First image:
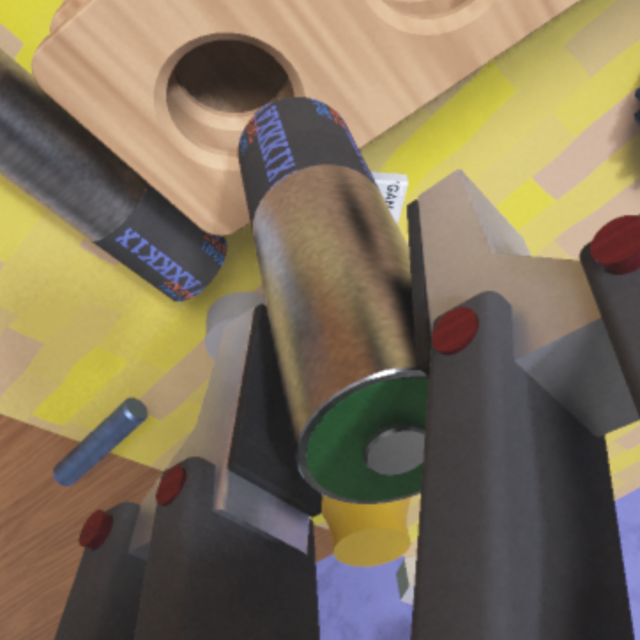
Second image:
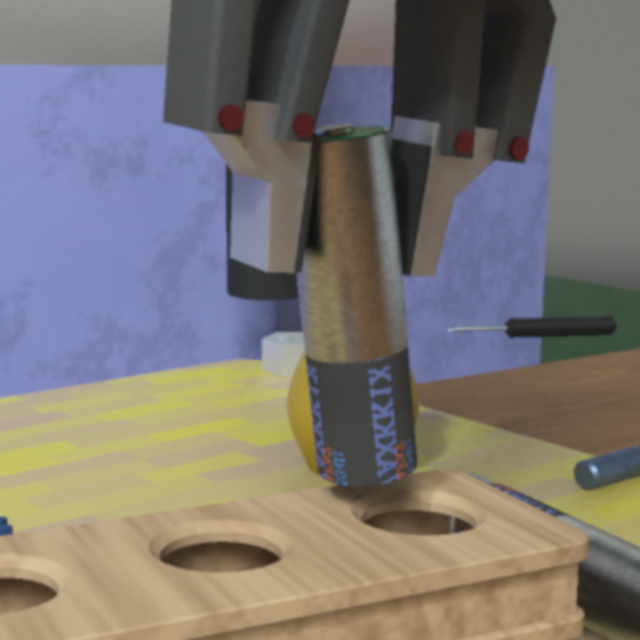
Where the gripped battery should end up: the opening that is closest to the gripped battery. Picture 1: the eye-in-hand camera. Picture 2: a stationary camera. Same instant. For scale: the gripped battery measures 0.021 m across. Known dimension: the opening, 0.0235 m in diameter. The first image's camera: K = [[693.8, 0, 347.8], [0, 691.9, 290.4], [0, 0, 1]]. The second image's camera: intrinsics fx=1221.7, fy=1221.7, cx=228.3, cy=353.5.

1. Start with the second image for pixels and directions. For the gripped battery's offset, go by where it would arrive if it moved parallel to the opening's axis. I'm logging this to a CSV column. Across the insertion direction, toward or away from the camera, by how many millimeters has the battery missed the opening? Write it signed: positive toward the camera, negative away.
-6.7
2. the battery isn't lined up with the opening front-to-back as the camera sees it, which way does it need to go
forward, toward the camera
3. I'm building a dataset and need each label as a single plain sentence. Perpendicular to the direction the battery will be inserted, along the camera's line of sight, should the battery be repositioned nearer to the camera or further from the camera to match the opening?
It should be repositioned nearer to the camera.
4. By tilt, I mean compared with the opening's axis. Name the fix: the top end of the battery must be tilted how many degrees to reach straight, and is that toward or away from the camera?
5 degrees away from the camera
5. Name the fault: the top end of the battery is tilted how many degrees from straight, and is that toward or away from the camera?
5 degrees toward the camera
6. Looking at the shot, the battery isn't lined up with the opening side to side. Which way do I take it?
Right
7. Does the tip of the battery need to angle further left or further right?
Further left
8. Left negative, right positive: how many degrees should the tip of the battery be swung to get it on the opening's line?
-6°
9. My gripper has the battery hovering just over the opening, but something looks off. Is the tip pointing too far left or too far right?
Too far right.
